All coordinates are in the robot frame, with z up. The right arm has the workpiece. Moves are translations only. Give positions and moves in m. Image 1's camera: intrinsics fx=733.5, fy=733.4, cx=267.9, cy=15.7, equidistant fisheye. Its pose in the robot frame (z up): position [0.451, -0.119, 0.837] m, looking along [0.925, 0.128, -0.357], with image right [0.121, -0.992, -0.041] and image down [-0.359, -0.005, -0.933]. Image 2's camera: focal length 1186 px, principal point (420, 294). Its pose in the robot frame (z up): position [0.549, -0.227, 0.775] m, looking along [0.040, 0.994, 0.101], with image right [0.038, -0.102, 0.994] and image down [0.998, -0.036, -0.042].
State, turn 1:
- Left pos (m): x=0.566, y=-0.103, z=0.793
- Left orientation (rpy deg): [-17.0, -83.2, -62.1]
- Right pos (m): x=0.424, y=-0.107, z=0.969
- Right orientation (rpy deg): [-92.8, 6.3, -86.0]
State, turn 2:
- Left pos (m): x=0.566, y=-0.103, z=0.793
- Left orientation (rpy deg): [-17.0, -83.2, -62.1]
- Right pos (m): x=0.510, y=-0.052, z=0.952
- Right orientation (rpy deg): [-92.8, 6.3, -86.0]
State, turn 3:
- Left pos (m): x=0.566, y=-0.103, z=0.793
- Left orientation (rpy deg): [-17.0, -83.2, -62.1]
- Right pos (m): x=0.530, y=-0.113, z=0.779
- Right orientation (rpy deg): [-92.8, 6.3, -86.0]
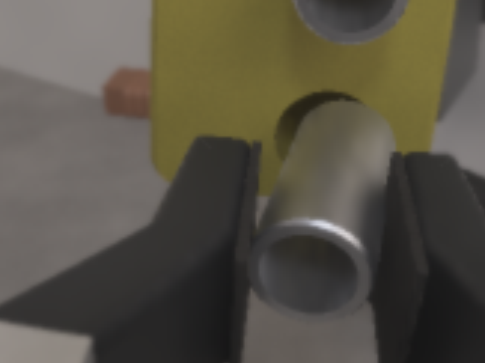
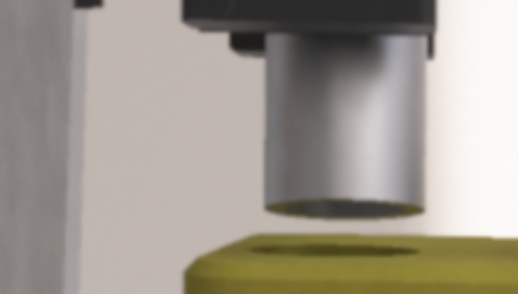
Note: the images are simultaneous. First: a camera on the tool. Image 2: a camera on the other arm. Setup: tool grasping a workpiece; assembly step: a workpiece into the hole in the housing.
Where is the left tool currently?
x=0.566, y=-0.103, z=0.793
